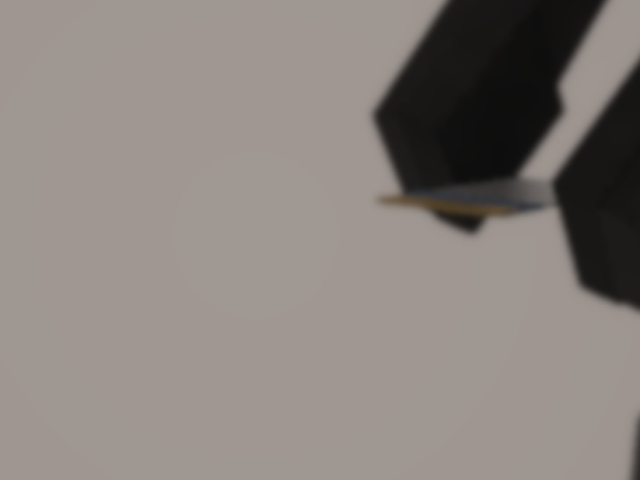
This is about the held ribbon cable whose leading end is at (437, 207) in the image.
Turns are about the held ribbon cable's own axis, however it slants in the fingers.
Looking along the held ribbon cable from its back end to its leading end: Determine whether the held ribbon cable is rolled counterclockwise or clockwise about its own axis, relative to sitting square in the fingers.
Clockwise

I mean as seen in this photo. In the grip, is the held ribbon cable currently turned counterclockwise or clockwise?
Counterclockwise

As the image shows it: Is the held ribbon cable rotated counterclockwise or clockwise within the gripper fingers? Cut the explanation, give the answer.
Counterclockwise

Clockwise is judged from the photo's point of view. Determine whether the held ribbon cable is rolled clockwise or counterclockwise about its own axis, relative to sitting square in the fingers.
Counterclockwise
